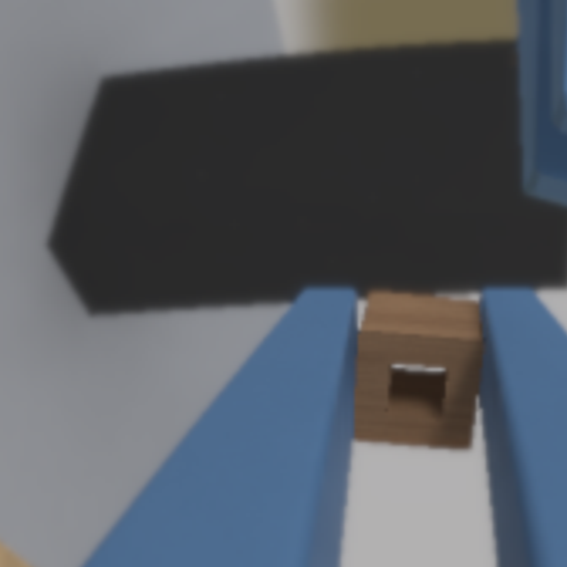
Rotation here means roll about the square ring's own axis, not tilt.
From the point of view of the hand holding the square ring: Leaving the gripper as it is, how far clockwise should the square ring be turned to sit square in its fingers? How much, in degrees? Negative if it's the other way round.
-5

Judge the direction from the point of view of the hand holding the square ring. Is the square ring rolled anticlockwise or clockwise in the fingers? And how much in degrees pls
5 degrees clockwise
